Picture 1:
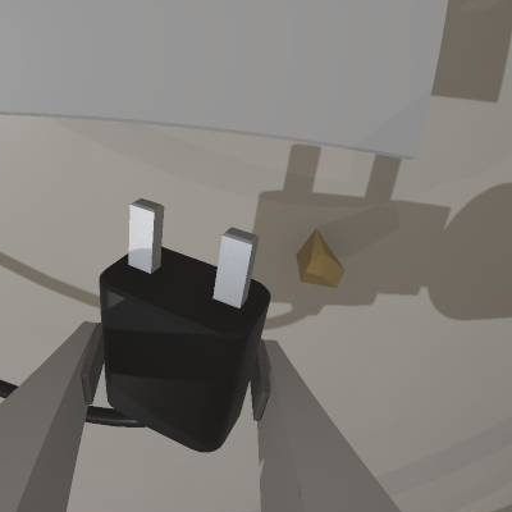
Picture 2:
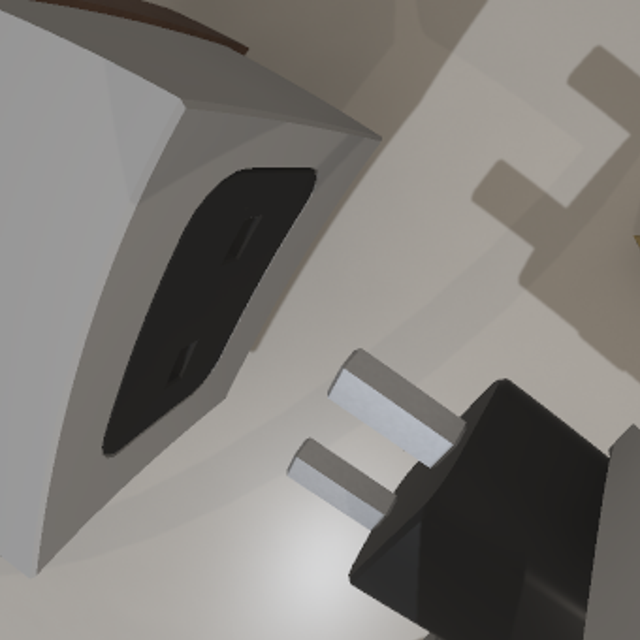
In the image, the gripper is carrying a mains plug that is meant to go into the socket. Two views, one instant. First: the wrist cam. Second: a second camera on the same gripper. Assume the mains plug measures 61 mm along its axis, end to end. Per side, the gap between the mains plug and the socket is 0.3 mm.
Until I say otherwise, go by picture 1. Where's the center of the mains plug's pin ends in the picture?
(191, 217)
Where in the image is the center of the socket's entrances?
(210, 96)
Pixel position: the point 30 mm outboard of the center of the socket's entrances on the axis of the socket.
(195, 227)
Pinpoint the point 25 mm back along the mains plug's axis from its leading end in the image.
(182, 312)
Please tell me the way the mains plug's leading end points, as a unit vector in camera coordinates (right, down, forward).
[0.12, -0.90, -0.43]
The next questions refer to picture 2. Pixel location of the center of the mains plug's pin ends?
(315, 417)
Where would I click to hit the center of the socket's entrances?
(208, 305)
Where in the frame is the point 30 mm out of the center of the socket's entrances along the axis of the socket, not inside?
(370, 415)
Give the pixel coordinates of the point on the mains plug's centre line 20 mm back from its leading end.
(436, 499)
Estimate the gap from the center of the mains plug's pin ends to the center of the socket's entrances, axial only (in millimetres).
23.9
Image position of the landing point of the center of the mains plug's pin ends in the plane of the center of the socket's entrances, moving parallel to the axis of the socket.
(178, 324)
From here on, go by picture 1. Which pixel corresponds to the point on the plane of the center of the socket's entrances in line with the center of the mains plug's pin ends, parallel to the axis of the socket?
(204, 101)
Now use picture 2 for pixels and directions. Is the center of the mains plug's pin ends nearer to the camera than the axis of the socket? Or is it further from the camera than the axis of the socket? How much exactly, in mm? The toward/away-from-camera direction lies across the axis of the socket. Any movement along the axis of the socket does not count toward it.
6.2 mm nearer
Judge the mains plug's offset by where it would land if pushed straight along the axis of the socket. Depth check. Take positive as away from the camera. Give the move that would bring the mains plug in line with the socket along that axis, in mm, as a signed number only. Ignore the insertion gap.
+6.2
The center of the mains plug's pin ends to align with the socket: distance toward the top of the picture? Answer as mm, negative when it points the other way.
4.5
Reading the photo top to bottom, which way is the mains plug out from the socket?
Toward the bottom
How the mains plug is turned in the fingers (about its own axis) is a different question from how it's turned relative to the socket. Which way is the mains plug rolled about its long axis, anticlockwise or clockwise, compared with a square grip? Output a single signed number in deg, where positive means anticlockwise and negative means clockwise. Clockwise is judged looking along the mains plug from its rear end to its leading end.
25.7
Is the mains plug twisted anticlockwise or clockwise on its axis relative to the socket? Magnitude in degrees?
25.7° anticlockwise
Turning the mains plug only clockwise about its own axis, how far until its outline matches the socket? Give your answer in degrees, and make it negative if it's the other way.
25.7
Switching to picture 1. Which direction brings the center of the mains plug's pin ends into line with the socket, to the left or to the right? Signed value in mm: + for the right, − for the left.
0.9
